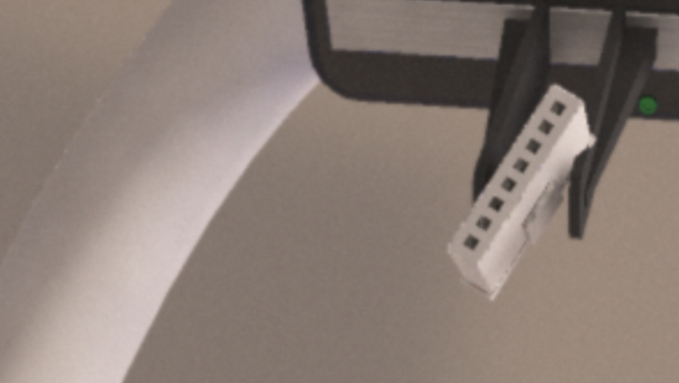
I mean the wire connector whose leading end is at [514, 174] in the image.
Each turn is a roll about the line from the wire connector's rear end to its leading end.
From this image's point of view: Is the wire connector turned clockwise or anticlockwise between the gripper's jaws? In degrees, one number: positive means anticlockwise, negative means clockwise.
-28

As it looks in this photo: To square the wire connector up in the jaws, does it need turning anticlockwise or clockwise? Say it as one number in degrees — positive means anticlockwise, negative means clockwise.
28
